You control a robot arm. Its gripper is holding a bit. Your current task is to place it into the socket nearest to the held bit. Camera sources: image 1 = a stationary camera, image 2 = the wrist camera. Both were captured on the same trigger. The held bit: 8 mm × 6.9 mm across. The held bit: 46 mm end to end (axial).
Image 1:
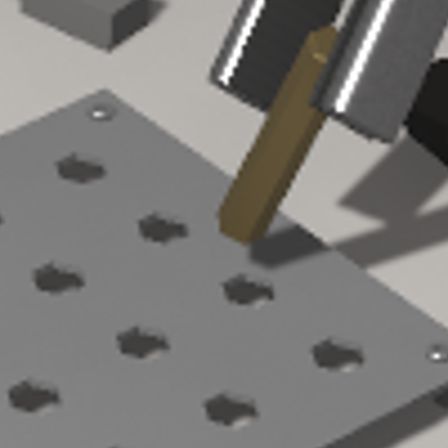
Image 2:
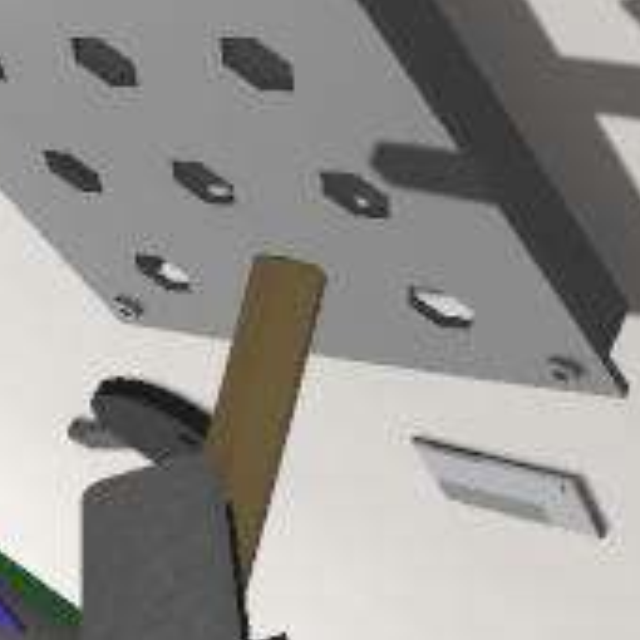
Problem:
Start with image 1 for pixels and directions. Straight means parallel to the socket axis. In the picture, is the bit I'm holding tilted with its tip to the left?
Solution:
Yes
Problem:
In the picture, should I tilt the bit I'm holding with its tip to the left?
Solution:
No
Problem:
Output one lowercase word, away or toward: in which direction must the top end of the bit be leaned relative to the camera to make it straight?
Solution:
away
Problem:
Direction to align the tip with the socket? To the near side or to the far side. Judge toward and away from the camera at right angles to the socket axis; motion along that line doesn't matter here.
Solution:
Near side
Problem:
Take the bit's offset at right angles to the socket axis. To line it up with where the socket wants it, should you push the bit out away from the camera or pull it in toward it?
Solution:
Pull in
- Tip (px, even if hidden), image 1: (239, 226)
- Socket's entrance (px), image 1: (249, 290)
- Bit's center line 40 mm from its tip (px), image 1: (321, 69)
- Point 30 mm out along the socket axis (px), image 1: (261, 131)
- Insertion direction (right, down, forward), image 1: [0.03, 0.77, 0.63]
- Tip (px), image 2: (292, 263)
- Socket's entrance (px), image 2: (354, 195)
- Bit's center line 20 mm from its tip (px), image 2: (241, 460)
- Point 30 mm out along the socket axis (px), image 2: (217, 441)
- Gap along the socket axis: 10.8 mm
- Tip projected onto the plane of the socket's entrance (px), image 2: (339, 177)
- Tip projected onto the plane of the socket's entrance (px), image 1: (235, 281)
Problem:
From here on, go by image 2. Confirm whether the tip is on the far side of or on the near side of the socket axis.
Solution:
Near side
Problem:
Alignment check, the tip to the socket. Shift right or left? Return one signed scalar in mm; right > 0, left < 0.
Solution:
2.2
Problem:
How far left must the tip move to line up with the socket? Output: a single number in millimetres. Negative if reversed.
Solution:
-2.2
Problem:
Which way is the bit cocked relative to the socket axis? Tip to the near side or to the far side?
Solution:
Near side
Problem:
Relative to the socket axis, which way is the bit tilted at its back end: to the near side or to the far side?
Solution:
Far side
